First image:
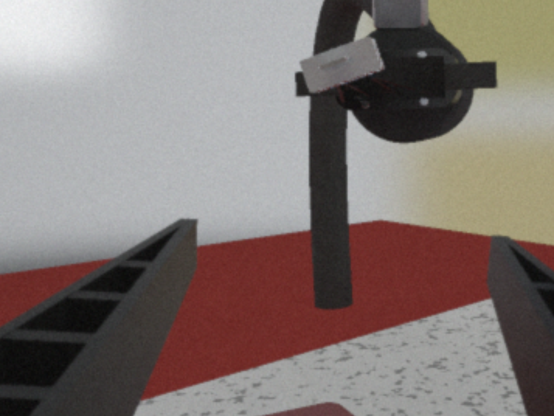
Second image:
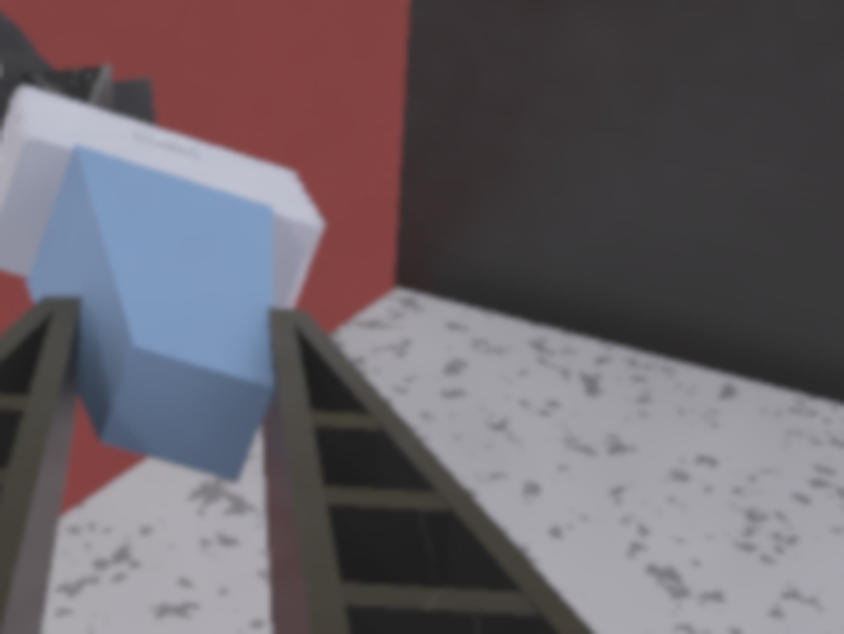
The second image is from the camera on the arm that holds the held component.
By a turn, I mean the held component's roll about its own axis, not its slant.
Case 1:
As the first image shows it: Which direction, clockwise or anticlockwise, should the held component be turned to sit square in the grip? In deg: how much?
clockwise, 16.4°
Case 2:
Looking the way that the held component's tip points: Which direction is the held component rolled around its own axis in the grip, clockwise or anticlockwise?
clockwise
